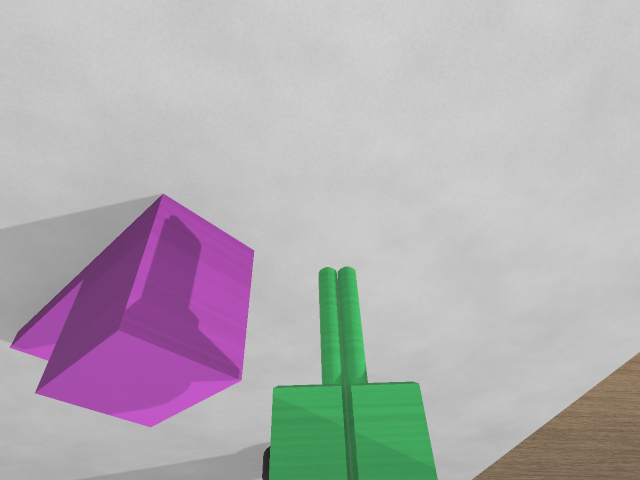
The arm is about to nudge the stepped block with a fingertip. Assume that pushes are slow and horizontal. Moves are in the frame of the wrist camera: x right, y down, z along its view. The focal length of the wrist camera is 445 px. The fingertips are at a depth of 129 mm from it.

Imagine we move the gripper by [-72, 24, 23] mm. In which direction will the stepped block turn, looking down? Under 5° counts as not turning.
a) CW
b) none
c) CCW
c

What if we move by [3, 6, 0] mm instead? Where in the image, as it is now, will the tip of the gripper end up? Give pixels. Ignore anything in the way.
[348, 297]

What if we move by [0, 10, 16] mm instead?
[334, 303]
